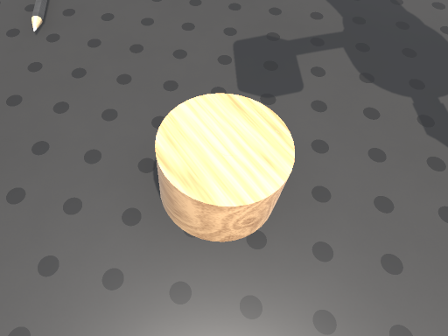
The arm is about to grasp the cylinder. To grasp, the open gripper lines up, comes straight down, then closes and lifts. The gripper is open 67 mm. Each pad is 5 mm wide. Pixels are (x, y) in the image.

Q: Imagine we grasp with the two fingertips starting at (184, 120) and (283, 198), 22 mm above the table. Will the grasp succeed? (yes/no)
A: yes
